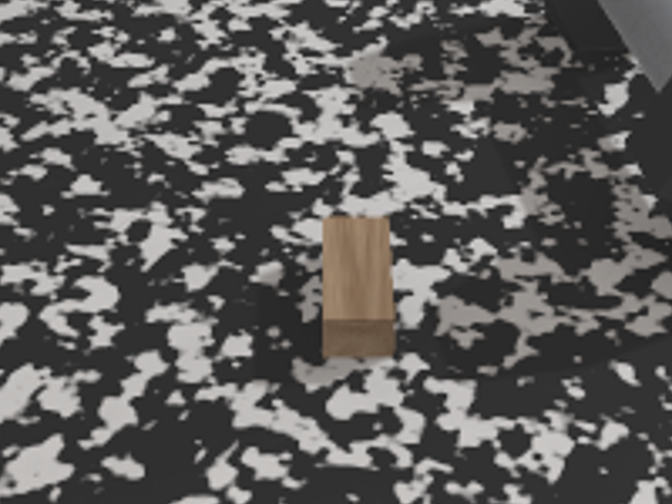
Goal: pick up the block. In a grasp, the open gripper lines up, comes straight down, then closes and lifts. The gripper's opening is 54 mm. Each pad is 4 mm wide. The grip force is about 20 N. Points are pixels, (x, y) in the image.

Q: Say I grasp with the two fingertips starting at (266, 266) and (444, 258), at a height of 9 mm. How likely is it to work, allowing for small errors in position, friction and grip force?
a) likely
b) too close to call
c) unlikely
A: a
